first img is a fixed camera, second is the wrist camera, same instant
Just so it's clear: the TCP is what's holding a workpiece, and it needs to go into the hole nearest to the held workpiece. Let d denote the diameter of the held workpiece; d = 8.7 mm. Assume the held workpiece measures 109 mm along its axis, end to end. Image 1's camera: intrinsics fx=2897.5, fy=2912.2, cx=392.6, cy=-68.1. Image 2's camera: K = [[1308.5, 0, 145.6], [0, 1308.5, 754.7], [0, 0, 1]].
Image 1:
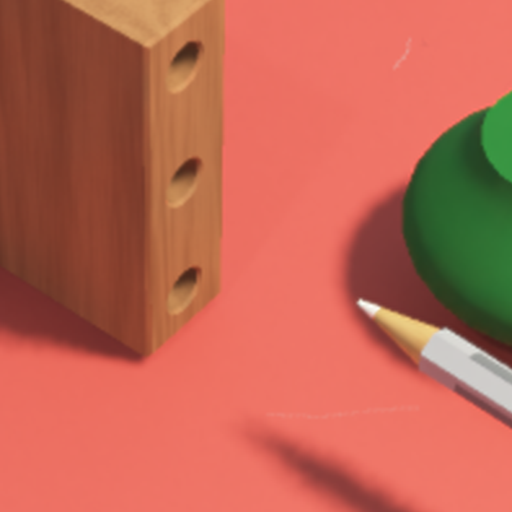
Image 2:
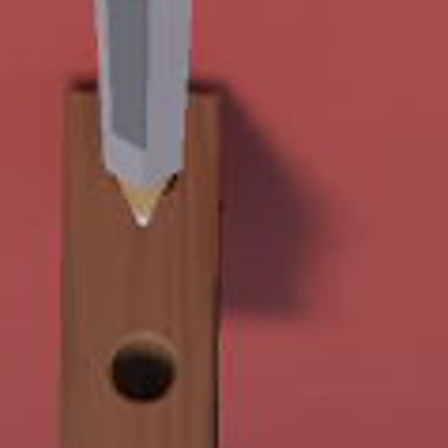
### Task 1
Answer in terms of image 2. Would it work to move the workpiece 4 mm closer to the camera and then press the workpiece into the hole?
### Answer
No. Tilt the workpiece's back end 2° closer to the camera, pivoting on its leading end. Then make that move, and push it straight in.
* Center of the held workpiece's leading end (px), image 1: (359, 302)
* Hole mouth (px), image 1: (184, 182)
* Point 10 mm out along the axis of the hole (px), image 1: (226, 207)
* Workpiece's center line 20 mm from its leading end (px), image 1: (448, 359)
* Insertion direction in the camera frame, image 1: [-0.80, -0.42, 0.43]
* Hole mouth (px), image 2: (143, 368)
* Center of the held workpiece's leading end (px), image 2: (143, 221)
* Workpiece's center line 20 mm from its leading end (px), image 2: (143, 128)
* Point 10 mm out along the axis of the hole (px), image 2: (143, 346)
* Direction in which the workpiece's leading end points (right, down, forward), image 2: [0.00, 0.04, 1.00]
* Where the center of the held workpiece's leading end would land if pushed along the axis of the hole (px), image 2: (143, 338)
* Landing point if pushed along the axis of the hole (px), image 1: (184, 198)
